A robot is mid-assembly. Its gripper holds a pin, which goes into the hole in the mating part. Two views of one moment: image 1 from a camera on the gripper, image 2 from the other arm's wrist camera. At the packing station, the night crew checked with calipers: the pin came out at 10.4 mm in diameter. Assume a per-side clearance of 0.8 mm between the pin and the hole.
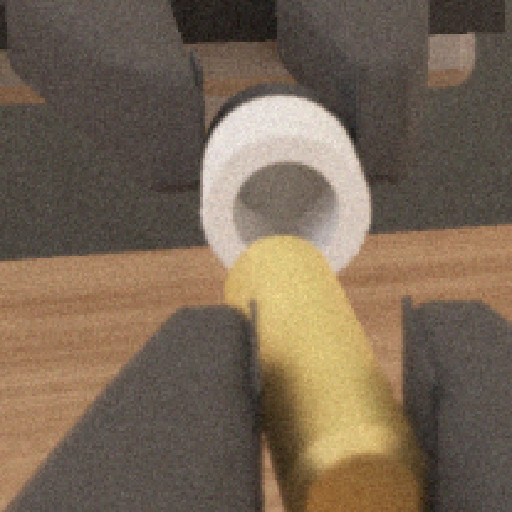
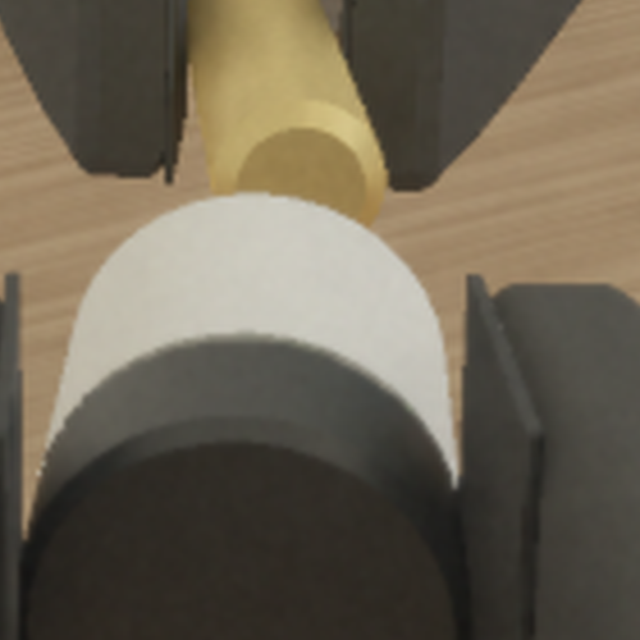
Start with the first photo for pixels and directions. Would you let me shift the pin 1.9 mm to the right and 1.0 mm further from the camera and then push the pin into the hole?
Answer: No. Swing the pin's back end 6° to the left and 2° nearer to the camera, pivoting on its tip. Then make that move, and push it straight in.
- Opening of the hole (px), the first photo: (286, 212)
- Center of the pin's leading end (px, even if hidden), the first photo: (277, 282)
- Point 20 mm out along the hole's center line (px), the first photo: (297, 279)
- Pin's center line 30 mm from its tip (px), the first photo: (340, 445)
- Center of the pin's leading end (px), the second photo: (301, 190)
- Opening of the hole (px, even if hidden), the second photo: (256, 366)
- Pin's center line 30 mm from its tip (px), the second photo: (259, 46)
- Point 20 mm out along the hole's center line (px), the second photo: (266, 217)
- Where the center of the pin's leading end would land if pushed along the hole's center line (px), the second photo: (296, 354)
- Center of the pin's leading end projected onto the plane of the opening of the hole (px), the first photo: (268, 206)
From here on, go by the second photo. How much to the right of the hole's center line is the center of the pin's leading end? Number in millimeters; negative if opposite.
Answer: 2.0
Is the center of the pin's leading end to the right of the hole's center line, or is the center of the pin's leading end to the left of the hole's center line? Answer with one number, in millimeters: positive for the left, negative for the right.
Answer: -2.0
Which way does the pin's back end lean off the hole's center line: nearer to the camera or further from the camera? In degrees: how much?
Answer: Further, 2°
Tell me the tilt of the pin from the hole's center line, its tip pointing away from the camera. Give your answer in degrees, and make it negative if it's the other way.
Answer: -2
